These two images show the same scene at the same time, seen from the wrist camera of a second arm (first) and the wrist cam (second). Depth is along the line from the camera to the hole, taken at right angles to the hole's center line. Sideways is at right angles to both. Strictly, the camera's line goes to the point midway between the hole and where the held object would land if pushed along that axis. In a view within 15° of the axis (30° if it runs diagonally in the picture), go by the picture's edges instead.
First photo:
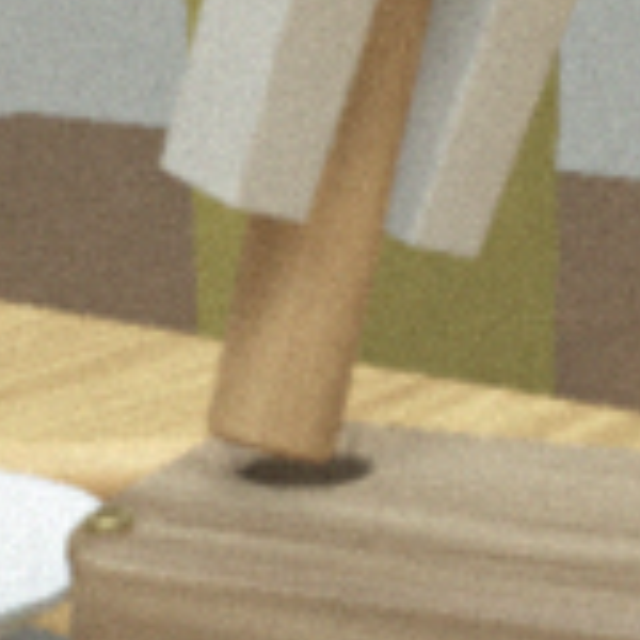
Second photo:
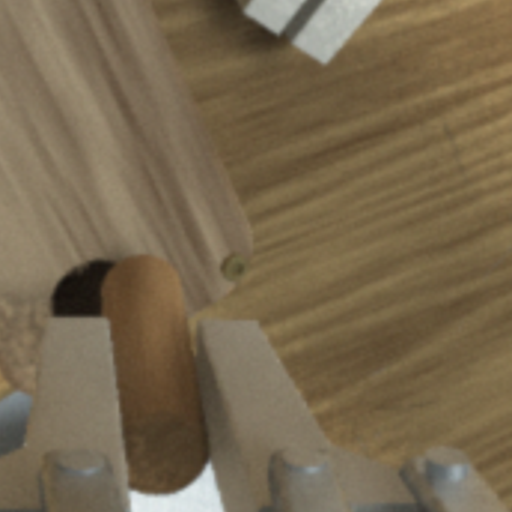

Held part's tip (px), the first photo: [269, 447]
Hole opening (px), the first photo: [305, 466]
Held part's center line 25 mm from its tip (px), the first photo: [326, 174]
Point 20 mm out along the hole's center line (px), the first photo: [300, 257]
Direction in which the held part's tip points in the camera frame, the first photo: [-0.21, 0.96, 0.18]
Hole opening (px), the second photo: [91, 299]
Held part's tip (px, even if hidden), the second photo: [141, 287]
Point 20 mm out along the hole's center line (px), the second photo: [135, 365]
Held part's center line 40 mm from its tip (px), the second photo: [159, 441]
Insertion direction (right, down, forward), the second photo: [-0.45, -0.34, 0.83]
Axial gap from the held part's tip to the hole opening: 4 mm
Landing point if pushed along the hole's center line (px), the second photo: [132, 276]
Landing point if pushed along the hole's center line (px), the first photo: [270, 488]
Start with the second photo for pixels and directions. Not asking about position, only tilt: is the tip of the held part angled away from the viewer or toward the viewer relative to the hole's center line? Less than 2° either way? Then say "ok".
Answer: Away
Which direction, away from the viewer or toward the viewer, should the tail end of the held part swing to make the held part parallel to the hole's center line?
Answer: Away
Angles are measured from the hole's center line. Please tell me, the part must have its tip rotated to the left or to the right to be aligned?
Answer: To the left.
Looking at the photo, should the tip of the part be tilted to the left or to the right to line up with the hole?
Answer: To the left.
